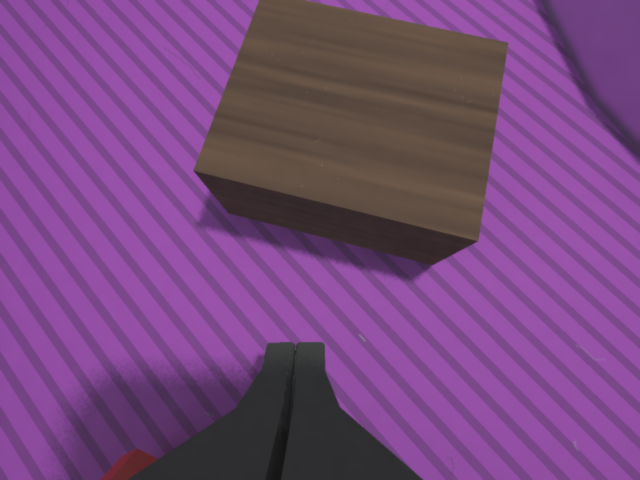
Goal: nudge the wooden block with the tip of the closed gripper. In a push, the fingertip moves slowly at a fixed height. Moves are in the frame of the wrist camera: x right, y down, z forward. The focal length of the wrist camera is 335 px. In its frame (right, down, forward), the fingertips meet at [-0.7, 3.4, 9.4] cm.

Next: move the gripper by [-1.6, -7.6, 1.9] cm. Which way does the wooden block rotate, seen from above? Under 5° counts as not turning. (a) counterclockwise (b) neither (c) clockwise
c

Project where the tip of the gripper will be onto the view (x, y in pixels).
[251, 118]

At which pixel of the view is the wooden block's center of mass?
[353, 137]
